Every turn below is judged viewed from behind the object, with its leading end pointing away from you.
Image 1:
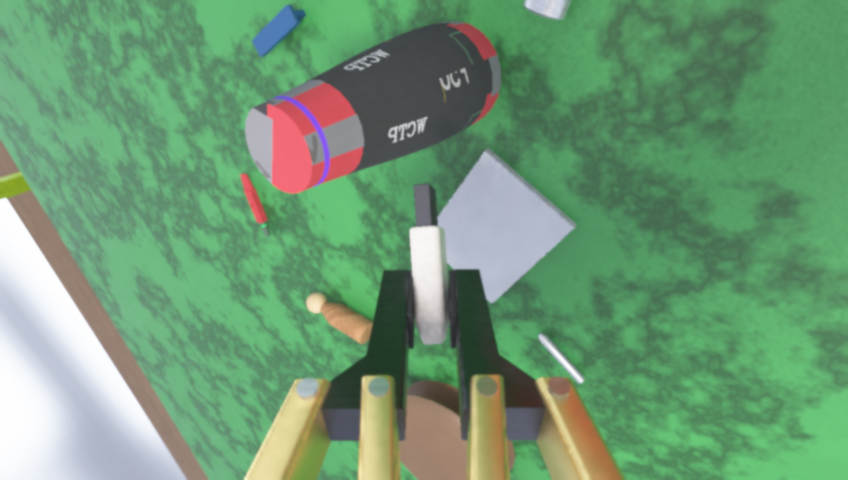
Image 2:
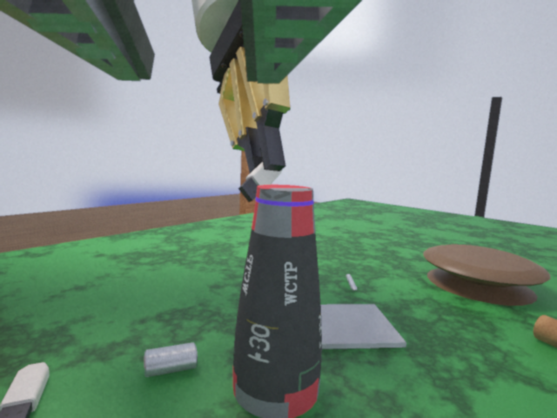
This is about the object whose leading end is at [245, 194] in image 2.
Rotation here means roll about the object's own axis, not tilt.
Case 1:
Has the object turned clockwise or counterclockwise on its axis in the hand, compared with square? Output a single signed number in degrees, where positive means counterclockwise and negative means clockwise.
10
